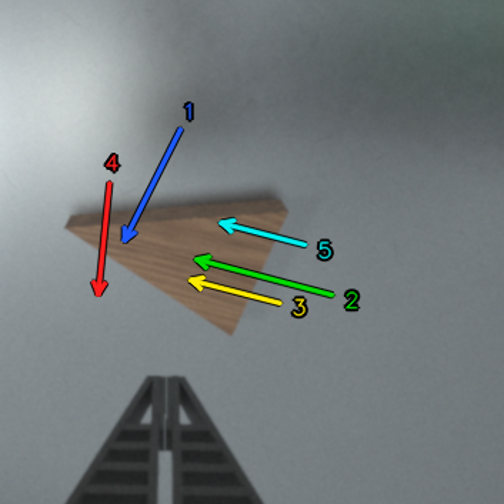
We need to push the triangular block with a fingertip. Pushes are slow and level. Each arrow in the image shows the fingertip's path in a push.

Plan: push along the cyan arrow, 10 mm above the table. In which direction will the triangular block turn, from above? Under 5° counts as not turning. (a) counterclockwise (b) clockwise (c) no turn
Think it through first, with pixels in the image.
The push goes from (305, 244) to (221, 223).
In the image, it goes mostly left.
The center of mass is at (194, 255).
The push's line passes above the center of mass.
Pushing left, above the center of mass, turns it counterclockwise.
Answer: a
